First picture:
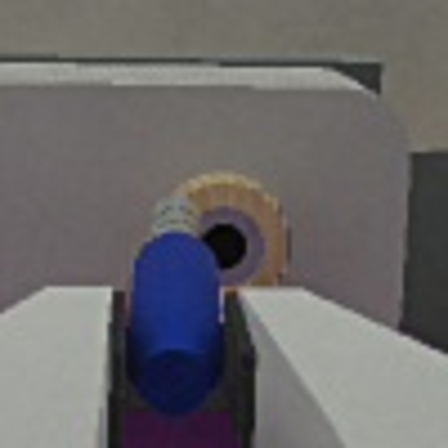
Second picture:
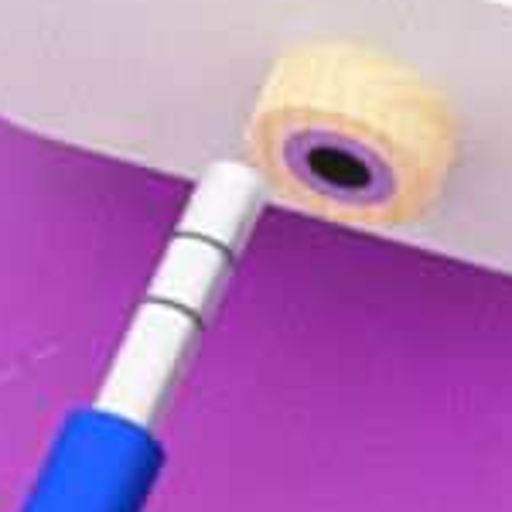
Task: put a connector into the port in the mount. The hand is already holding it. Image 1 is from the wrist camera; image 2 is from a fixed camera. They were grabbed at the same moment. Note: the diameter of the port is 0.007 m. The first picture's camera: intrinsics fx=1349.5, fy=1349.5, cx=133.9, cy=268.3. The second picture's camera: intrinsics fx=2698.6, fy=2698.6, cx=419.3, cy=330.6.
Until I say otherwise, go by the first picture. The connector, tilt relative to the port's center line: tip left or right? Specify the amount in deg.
1 degree right
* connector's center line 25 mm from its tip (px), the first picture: (175, 261)
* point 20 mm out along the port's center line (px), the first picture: (231, 279)
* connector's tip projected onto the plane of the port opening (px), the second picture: (268, 112)
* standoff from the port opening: 7.7 mm
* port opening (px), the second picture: (339, 167)
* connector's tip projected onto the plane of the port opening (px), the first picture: (174, 205)
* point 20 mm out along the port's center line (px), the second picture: (268, 332)
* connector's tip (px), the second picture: (240, 174)
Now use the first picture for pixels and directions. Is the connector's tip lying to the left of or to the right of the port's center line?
left
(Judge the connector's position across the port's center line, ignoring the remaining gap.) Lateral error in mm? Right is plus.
-7.1 mm
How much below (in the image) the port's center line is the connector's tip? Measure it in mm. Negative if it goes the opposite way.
-6.1
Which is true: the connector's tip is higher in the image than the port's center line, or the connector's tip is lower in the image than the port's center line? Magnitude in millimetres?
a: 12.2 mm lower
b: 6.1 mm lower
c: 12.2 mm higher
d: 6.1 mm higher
d
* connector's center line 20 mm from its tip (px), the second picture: (159, 347)
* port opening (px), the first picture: (223, 246)
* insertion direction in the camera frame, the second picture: [0.32, -0.81, 0.50]
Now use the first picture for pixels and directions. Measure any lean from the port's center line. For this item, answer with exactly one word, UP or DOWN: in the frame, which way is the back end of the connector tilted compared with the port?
DOWN
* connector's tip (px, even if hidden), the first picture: (175, 216)
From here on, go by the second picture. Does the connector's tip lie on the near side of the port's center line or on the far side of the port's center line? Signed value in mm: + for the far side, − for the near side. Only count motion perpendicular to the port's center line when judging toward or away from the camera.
-4.0
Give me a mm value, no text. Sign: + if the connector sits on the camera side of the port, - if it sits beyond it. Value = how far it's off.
4.0
